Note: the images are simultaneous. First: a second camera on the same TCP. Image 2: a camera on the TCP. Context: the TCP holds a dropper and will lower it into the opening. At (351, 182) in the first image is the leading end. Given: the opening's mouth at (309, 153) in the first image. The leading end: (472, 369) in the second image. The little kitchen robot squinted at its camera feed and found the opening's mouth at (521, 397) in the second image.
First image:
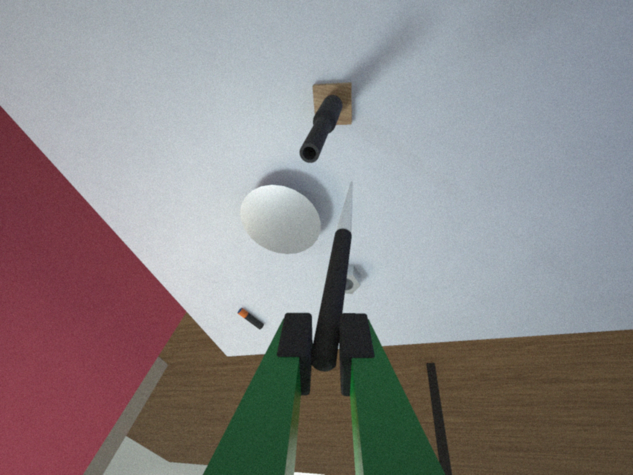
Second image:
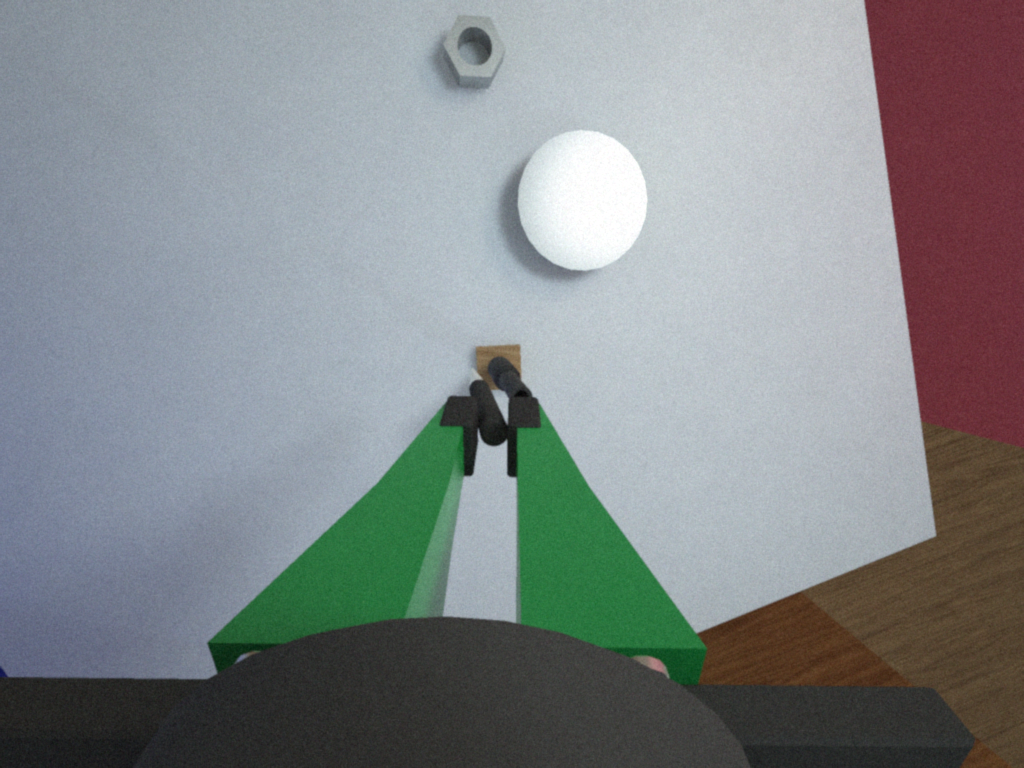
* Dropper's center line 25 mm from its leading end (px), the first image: (348, 205)
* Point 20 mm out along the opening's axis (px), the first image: (301, 168)
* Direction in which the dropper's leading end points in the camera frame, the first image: [0.16, -0.61, 0.78]
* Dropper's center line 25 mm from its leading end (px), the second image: (475, 378)
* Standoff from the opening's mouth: 0.31 cm
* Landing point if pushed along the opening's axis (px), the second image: (472, 368)
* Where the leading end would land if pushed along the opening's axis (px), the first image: (352, 179)
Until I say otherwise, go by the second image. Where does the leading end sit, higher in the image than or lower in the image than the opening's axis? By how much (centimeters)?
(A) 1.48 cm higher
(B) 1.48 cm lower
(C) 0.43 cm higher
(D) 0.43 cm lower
A
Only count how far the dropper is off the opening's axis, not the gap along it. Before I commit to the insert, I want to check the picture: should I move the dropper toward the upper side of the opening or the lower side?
Move it toward the lower side in the picture.
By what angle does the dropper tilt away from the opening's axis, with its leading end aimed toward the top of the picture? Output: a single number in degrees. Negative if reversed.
0
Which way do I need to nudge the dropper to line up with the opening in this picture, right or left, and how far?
Right, 23.8 mm
